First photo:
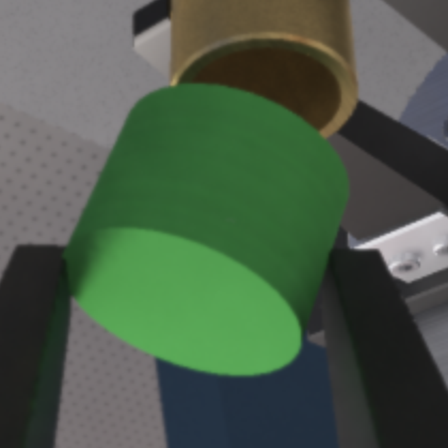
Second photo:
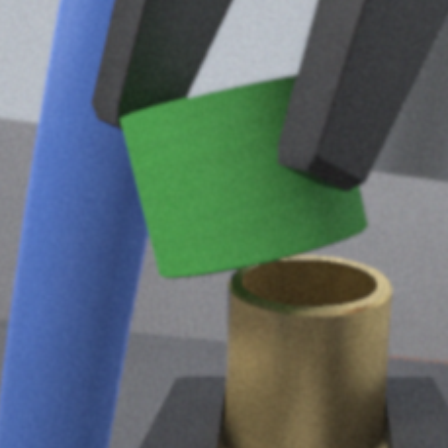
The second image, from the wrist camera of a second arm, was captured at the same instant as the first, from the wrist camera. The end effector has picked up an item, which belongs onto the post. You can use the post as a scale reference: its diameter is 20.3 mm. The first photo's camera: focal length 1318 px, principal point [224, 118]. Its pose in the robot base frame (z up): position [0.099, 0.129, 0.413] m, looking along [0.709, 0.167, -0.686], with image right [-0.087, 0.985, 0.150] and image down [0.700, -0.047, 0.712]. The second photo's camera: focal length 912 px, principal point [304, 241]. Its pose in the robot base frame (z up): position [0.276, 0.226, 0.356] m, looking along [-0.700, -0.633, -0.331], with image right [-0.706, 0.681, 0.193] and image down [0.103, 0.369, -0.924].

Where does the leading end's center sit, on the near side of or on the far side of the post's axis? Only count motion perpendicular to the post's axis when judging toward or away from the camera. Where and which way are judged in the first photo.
Far side
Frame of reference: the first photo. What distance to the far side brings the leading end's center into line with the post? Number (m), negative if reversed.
-0.0050
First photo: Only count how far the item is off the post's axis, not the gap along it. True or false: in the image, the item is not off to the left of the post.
False
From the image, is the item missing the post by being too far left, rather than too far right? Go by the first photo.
Yes
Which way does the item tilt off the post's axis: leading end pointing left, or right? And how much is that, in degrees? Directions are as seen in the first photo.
Right, 19°
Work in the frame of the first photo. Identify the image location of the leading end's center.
[236, 161]
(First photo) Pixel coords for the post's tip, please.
[264, 99]
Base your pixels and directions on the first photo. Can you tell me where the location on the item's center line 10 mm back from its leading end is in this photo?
[206, 236]
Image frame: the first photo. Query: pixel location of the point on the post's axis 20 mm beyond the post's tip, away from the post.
[269, 257]
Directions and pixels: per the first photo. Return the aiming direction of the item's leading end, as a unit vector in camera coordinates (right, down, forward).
[0.31, -0.75, 0.59]
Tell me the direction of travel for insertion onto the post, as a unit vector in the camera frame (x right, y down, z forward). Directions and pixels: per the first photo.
[-0.01, -0.78, 0.63]
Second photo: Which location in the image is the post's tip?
[310, 281]
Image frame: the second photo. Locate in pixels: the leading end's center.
[264, 250]
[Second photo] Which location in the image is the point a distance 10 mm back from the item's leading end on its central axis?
[245, 168]
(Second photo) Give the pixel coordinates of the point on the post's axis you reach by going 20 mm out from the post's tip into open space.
[315, 119]
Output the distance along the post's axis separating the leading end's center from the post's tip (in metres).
0.0044 m
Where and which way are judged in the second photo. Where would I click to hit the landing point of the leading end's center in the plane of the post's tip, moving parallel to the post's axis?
[263, 285]
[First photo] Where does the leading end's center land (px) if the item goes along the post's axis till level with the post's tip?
[235, 129]
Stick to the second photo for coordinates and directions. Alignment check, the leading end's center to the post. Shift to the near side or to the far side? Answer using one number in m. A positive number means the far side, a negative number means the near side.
0.0018
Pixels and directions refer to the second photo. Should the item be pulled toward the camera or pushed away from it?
pushed
